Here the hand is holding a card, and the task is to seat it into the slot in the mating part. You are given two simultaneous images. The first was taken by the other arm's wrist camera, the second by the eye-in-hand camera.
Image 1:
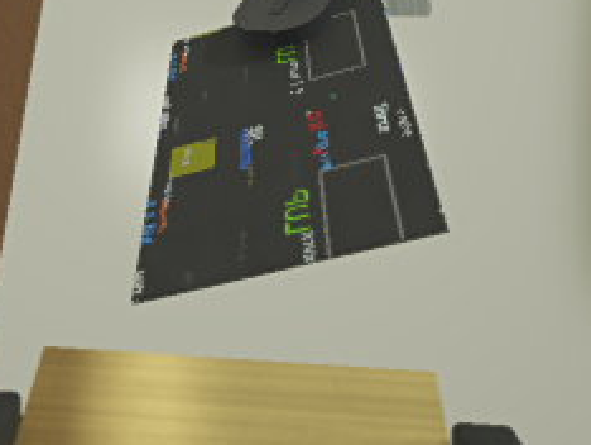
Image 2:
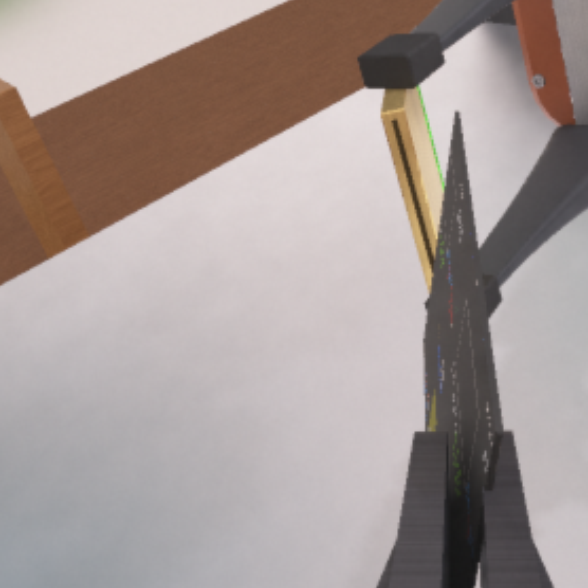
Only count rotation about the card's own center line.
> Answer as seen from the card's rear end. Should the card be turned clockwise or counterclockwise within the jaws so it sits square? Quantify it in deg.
7.9° counterclockwise
